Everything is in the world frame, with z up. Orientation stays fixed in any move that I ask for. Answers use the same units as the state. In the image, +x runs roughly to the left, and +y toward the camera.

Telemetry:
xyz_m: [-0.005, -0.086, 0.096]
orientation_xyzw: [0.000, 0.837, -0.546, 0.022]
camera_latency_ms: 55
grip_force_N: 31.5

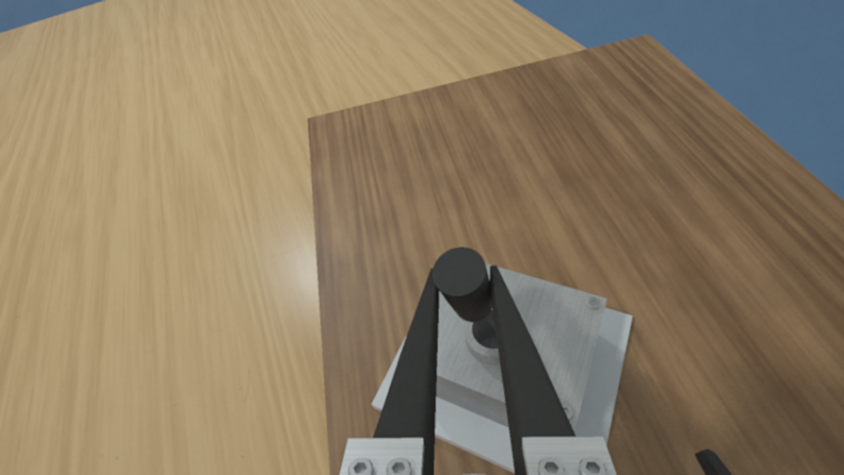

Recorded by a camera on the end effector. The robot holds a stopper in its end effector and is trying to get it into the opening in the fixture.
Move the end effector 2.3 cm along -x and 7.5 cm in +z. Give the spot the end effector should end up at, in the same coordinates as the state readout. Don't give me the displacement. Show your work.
Now at [-0.005, -0.086, 0.096]
Move by [-0.023, 0.000, 0.075]
x: -0.005 - 0.023 = -0.028
y: -0.086 + 0.000 = -0.086
z: 0.096 + 0.075 = 0.171
So: [-0.028, -0.086, 0.171]

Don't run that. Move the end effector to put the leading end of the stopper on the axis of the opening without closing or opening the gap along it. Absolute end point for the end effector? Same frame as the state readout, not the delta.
[-0.013, -0.086, 0.096]

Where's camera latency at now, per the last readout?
55 ms
